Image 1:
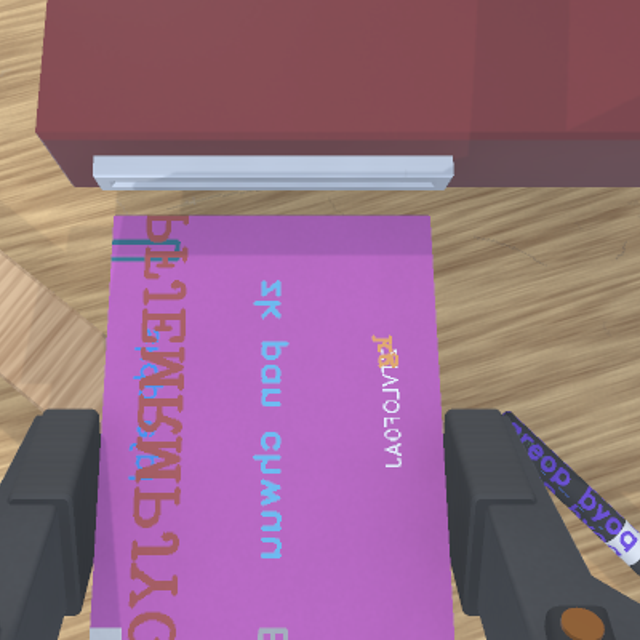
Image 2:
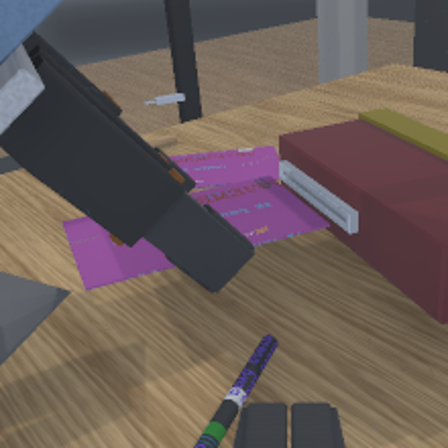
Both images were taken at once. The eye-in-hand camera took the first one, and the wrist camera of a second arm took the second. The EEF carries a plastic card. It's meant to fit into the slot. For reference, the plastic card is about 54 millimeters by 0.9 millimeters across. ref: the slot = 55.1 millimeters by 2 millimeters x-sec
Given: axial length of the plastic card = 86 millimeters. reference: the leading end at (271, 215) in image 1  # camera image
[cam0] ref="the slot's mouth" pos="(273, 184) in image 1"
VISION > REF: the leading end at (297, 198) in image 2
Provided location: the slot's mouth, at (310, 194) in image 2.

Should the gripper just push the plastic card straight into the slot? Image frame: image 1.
Yes. It's lined up and straight, so guide it straight in.
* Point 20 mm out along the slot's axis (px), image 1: (273, 299)
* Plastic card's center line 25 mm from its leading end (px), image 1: (271, 364)
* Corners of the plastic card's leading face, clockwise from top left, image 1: (122, 215), (421, 215), (421, 216), (122, 216)
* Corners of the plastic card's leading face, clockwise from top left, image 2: (271, 176), (328, 222), (328, 224), (271, 178)
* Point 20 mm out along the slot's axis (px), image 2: (263, 206)
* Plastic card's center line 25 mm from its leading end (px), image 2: (238, 213)
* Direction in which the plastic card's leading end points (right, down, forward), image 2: [0.90, -0.23, 0.36]
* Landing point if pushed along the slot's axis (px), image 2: (310, 195)
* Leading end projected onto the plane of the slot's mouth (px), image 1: (271, 184)
